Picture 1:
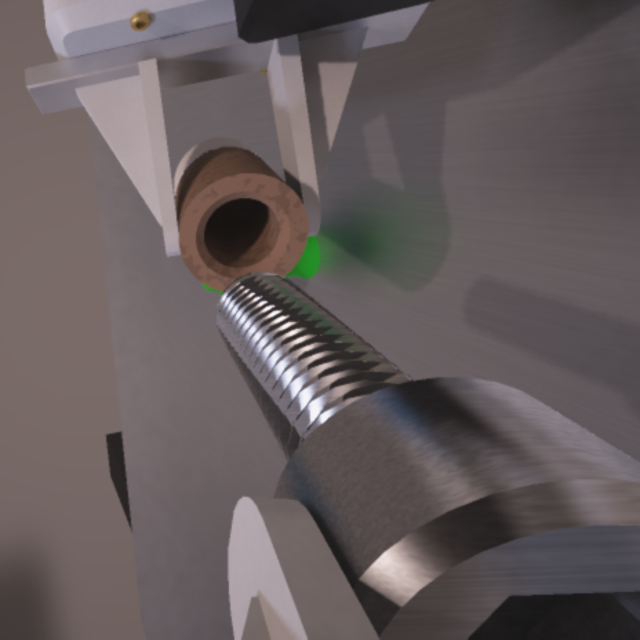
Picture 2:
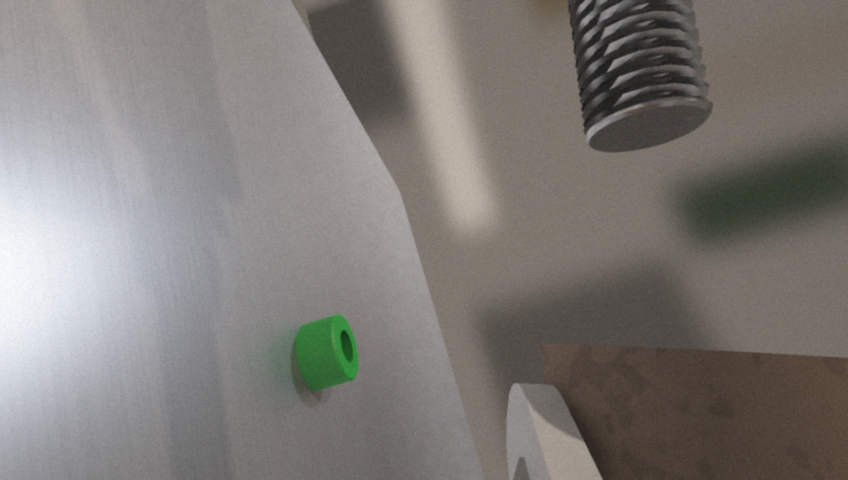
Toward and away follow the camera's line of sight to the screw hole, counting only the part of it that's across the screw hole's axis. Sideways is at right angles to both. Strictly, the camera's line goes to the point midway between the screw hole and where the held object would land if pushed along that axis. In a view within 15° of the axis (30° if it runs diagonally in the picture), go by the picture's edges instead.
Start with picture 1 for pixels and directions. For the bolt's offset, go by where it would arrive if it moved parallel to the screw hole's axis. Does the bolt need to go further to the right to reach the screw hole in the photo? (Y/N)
Y
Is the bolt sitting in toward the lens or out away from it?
out
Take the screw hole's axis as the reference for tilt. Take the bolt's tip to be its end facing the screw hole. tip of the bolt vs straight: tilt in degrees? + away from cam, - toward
+5°
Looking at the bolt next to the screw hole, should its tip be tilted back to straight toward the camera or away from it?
Its tip should be tilted back toward the camera.
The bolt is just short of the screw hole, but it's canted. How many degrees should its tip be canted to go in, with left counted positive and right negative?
-8°
